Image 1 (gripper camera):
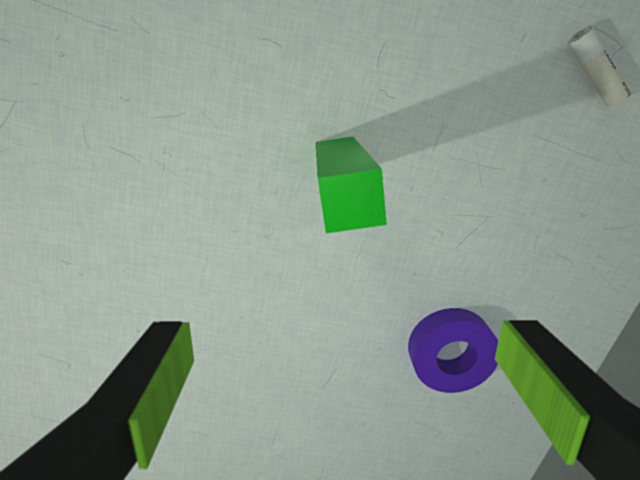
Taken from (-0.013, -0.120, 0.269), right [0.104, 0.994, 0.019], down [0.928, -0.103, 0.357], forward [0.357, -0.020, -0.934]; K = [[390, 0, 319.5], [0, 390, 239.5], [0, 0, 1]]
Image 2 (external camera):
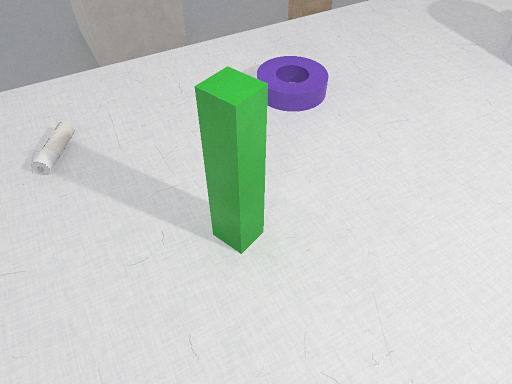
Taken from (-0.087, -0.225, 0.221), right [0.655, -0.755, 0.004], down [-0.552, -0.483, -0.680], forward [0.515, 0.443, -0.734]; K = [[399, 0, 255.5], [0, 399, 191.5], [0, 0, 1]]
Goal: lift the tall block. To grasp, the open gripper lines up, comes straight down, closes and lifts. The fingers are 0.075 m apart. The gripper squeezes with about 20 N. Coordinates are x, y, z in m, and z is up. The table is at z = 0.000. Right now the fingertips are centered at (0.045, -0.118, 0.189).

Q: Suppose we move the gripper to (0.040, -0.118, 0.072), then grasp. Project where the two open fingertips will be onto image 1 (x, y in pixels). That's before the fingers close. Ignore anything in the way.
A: (254, 199) and (398, 199)

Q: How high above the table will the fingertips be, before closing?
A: 0.072 m

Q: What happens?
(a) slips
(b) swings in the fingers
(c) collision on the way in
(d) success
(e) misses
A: d

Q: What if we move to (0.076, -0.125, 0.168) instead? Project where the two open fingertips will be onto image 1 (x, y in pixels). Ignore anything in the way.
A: (210, 385) and (442, 384)

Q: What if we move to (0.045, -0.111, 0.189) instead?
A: (219, 338) and (525, 337)
